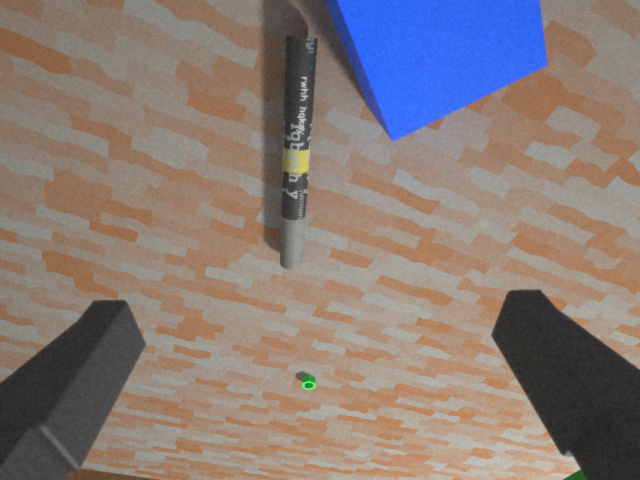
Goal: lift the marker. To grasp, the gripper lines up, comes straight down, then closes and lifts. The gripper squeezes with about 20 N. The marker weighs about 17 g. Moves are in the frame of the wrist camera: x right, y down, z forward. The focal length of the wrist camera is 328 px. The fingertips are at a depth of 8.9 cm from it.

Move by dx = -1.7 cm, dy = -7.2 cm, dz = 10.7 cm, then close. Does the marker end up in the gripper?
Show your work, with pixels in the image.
Open fingertips: (209, 157) and (372, 153)
Their height above the table: 0.7 cm
Way in: clear.
The fingers overlap it by 0.9 cm from their tips.
Width at the pads: 1.6 cm
Once gripped, the pads press on it head-on.
Weight: about 17 g
Center of mass: (295, 171), 1.0 cm horizontally from the middle of where it's gripped
The pads can hold that.
Answer: Yes

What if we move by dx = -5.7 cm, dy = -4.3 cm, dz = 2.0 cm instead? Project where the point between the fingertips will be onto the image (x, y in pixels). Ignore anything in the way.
(148, 175)

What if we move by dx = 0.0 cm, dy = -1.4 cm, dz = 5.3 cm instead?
(319, 256)

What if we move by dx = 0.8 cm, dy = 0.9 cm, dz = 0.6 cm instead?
(346, 346)

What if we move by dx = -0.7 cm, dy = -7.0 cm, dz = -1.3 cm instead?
(289, 28)
